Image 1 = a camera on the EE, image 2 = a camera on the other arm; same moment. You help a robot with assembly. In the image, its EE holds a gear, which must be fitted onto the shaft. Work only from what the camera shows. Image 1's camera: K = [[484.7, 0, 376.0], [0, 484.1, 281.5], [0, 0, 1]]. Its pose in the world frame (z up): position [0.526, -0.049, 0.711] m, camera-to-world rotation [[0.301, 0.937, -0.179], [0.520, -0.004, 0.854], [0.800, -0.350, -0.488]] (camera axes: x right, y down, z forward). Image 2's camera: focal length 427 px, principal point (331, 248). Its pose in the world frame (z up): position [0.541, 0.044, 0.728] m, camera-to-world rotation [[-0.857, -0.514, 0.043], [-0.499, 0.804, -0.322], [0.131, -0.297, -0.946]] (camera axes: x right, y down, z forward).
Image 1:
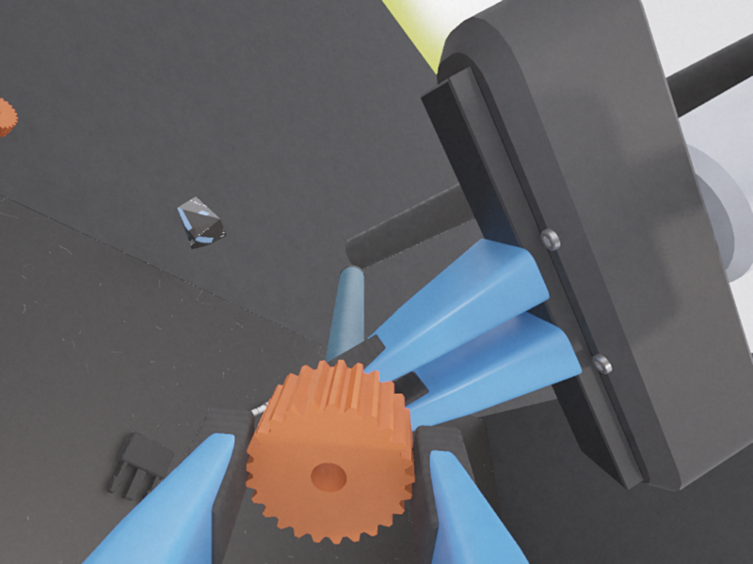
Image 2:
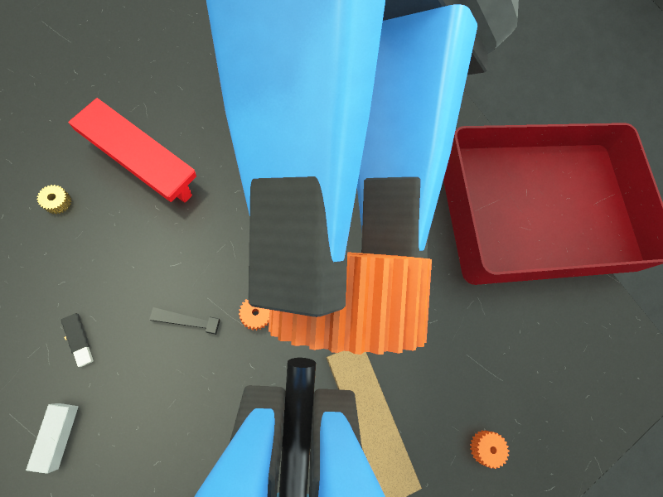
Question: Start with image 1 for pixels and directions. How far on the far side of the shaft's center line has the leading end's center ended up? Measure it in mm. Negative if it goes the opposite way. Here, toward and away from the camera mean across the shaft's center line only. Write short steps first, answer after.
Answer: Image 1: leading end at (338, 425), shaft at (337, 442)
Image 2: leading end at (346, 333), shaft at (301, 362)
Let g be the gap along the axis, d the offset away from image 1's camera, and s the offset to the right in image 1
s ≈ -0.2 mm
In image 1 it looks -3.3 mm out along the axis: 0.57 g + 0.82 d = -3.3
In image 2 it looks 5.7 mm out along the axis: 0.94 g + 0.19 d - 0.29 s = 5.7
Solving: g = 7.9 mm, d = -9.5 mm
Final answer: -9.5

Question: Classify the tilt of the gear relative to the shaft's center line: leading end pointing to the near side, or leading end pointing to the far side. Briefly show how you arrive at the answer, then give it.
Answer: Leading end at (338, 425)
10 mm back along its center line: (332, 458)
If it were straight, that would be at (335, 456)
The difference has a component of 2.1 px to the far side
At about 4.72 px/mm, that's 2.1 / 4.72 = 0.4 mm
Its back end leans asin(0.4 / 10) = 2° that way, so its leading end points to the near side
Final answer: near side

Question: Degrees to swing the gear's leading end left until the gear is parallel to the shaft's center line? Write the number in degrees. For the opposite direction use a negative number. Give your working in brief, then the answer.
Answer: Leading end at (338, 425)
10 mm back along its center line: (332, 458)
If it were straight, that would be at (335, 456)
The difference has a component of 3.2 px left
At about 5.54 px/mm, that's 3.2 / 5.54 = 0.6 mm
Its back end leans asin(0.6 / 10) = 3° that way, so its leading end points right
Final answer: 3

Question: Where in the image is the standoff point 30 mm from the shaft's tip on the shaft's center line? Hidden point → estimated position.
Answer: (328, 553)

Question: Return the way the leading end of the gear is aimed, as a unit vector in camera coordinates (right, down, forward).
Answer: [0.04, -0.32, 0.95]

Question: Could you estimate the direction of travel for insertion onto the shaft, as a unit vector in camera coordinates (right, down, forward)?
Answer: [-0.02, -0.29, 0.96]

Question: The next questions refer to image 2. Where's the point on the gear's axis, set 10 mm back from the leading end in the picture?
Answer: (350, 280)

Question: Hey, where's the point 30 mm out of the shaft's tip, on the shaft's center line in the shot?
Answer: (311, 213)

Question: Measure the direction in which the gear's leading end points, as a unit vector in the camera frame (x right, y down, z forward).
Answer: [-0.06, 1.00, 0.01]

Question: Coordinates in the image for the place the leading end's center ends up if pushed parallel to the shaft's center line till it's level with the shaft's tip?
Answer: (343, 374)

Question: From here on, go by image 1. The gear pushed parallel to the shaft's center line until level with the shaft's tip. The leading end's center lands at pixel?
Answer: (340, 404)
